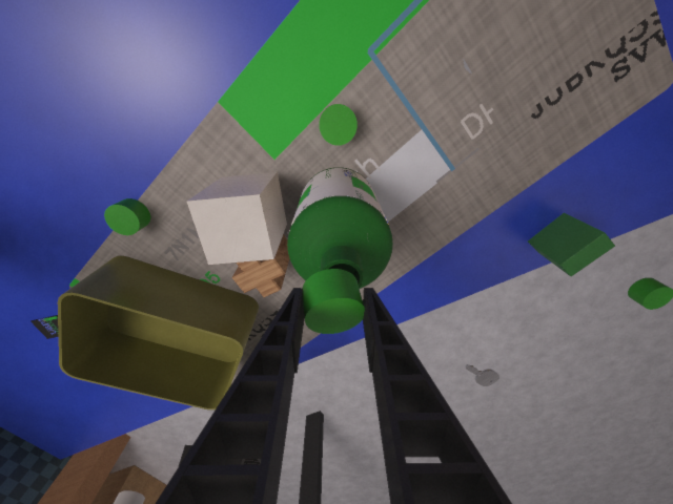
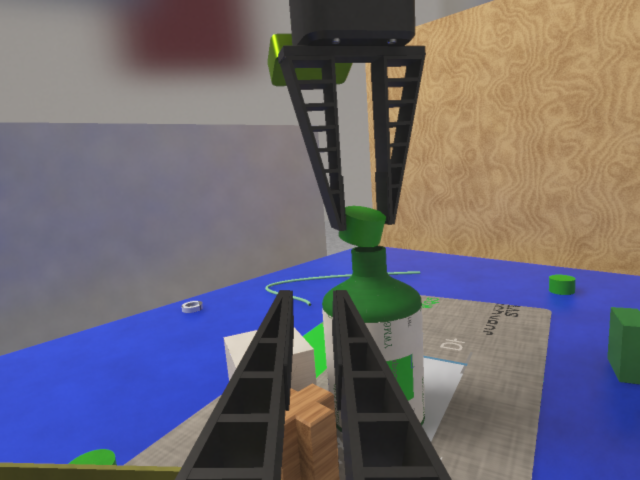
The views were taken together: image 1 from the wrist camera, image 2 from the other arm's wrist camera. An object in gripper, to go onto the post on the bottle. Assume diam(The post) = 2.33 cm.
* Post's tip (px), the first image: [341, 279]
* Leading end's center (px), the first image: [329, 287]
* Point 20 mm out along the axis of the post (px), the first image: [342, 302]
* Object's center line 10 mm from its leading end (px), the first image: [332, 303]
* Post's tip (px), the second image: [368, 248]
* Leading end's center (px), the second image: [359, 238]
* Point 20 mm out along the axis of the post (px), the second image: [366, 219]
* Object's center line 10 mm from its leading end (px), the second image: [362, 224]
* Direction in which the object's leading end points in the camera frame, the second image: [-0.15, 0.91, 0.39]
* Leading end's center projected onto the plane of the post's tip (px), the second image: [359, 249]
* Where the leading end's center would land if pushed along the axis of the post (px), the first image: [330, 279]
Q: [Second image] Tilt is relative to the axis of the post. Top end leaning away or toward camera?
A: toward
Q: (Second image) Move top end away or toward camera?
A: away
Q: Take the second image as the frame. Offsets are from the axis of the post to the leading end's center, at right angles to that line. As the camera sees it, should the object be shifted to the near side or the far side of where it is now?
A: the far side
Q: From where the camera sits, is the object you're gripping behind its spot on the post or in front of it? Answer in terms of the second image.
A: In front
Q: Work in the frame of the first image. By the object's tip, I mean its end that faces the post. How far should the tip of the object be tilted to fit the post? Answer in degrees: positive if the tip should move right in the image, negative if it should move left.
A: +8.5°
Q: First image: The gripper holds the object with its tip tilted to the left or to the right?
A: The tip is tilted to the left.
